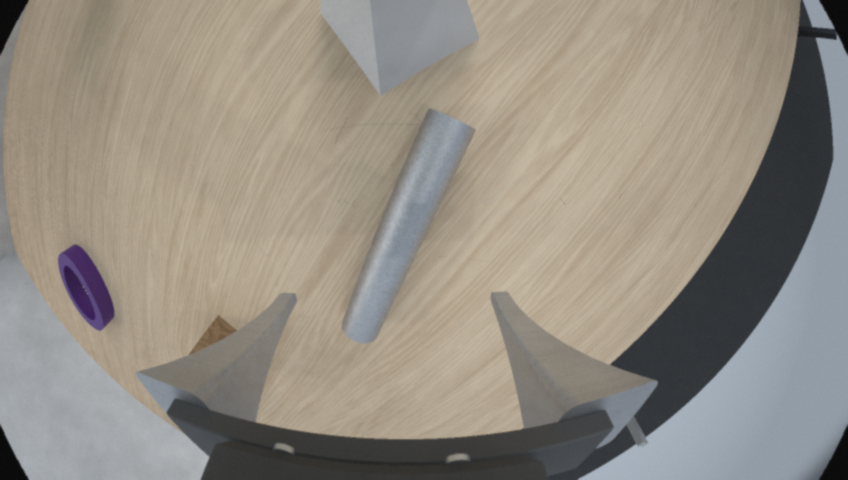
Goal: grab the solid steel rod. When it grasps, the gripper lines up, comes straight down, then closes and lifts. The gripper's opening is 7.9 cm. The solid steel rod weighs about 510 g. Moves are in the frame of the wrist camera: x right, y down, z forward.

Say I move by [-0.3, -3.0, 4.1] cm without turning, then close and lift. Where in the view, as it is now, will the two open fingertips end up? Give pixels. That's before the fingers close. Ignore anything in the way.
[321, 228] and [467, 225]

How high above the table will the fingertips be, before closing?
1.0 cm

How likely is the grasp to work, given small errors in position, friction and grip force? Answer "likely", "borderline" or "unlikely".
borderline
